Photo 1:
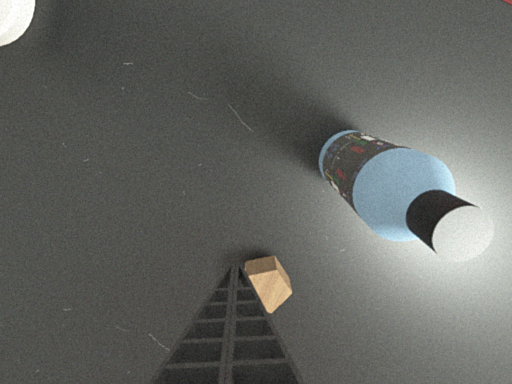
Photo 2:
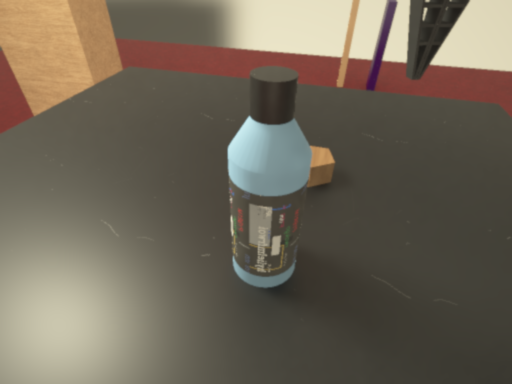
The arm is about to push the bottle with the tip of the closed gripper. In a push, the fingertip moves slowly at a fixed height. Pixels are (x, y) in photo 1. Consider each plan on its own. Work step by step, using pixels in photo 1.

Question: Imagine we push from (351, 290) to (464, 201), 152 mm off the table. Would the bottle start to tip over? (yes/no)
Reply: Center of mass: (376, 178)
The push is 152 mm up, and the edge of the base is 29 mm past the center of mass.
Tipping takes table friction over about 0.2, and most tables have more.
Answer: yes

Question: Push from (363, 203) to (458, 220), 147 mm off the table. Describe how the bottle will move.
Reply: Center of mass: (376, 178)
The push is 147 mm up, and the edge of the base is 29 mm past the center of mass.
Tipping takes table friction over about 0.2, and most tables have more.
Answer: It starts to tip over.
